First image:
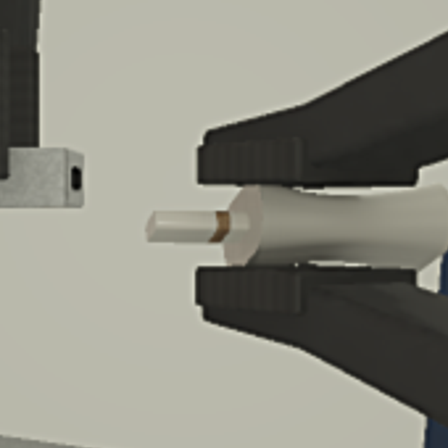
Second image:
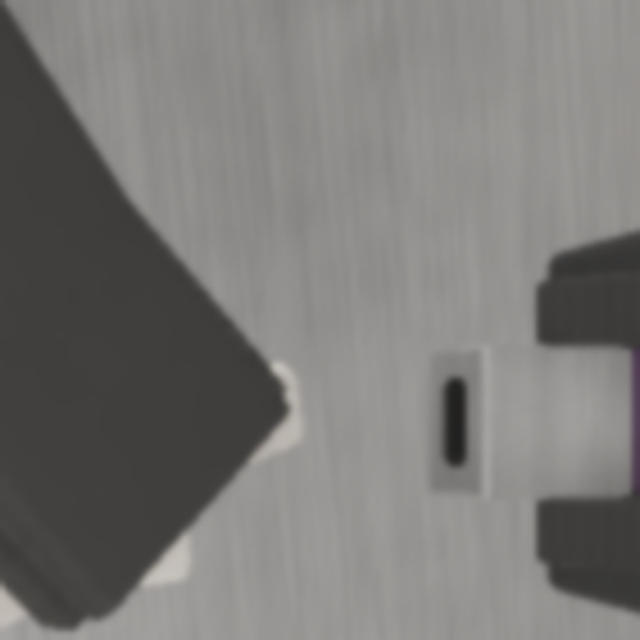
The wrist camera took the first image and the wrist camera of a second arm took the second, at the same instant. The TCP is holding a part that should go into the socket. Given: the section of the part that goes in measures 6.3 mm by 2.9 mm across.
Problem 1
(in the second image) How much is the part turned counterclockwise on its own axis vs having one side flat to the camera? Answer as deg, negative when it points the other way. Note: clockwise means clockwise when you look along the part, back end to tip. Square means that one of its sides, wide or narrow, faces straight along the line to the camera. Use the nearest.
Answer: -33

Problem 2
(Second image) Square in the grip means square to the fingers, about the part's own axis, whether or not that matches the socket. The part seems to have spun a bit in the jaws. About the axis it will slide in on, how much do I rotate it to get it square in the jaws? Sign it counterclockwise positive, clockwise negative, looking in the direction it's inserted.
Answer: 22°

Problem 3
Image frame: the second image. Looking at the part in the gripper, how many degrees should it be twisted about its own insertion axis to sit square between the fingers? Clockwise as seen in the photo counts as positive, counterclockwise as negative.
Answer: -22°

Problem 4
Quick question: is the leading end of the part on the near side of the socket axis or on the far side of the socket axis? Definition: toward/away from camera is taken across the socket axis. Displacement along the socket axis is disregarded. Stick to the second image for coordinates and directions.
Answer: Far side

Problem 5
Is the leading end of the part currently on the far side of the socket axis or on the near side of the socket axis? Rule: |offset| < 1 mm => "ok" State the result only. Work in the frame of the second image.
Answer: Far side

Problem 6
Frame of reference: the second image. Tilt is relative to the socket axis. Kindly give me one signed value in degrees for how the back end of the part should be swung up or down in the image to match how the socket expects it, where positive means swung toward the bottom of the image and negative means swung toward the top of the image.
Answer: -21°

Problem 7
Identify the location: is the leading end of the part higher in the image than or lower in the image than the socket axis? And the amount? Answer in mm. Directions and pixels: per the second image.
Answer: 1.5 mm higher

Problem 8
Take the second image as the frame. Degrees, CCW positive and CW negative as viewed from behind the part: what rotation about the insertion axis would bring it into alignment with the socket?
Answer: 22°
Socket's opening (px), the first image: [76, 178]
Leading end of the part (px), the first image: [150, 226]
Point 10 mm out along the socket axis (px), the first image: [148, 179]
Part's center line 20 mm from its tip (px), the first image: [290, 228]
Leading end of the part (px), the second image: [289, 401]
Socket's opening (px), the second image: [455, 422]
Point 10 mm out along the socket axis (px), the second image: [340, 422]
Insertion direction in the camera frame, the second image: [0.81, 0.00, 0.59]
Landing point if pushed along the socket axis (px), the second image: [407, 402]
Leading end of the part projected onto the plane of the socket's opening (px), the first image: [73, 226]
